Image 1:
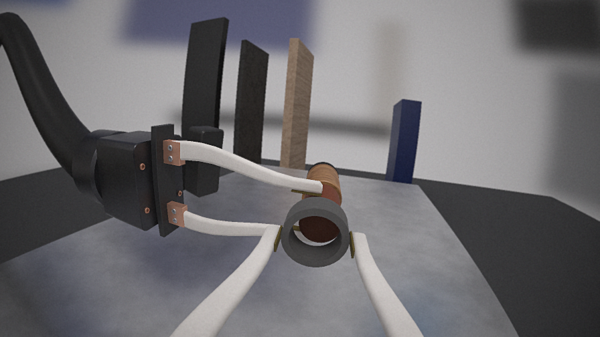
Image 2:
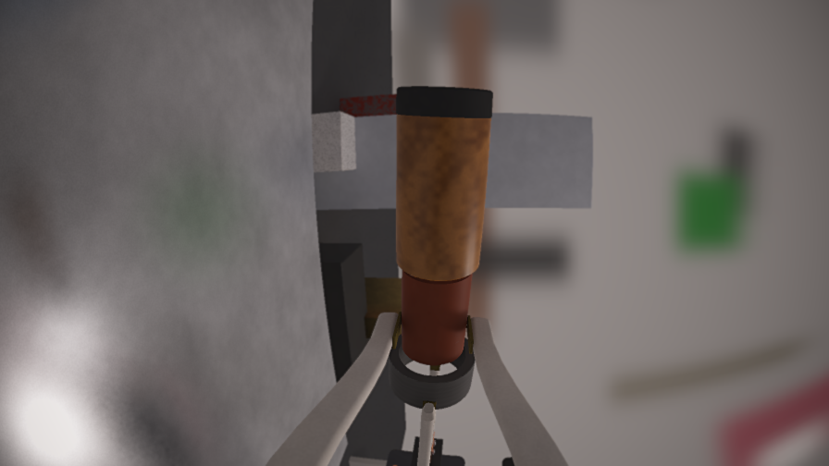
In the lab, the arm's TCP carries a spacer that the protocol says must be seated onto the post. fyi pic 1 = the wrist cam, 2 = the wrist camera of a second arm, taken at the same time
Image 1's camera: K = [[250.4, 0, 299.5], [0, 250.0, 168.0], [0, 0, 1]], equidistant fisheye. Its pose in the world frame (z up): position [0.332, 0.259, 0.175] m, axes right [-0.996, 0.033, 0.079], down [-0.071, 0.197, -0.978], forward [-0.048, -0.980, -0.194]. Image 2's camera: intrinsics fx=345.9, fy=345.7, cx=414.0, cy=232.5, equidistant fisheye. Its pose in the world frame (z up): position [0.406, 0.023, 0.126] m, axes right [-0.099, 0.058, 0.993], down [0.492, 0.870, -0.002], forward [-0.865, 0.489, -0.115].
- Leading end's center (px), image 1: x=316, y=225
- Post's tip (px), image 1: x=320, y=225
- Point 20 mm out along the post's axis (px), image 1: x=319, y=244
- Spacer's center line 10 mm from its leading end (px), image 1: x=315, y=234
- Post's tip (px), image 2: x=432, y=347
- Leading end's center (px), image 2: x=432, y=352
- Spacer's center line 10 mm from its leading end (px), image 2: x=431, y=369
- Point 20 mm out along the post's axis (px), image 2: x=430, y=380
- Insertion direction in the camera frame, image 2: [0.02, -0.92, -0.38]
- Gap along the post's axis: 0.3 mm
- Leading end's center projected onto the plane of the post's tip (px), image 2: x=432, y=351
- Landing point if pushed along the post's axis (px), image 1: x=316, y=225
